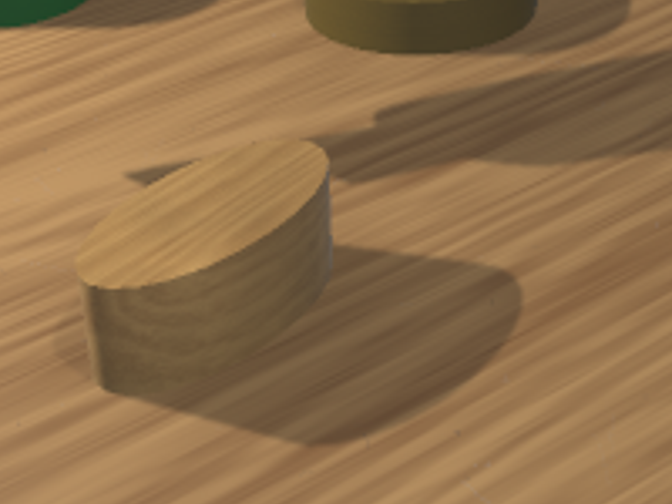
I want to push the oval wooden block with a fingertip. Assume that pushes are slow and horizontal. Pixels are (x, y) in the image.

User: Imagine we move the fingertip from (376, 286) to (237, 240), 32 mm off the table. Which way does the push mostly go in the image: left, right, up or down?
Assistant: left

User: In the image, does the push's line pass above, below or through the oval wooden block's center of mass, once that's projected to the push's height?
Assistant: Through it

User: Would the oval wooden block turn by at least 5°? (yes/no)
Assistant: no
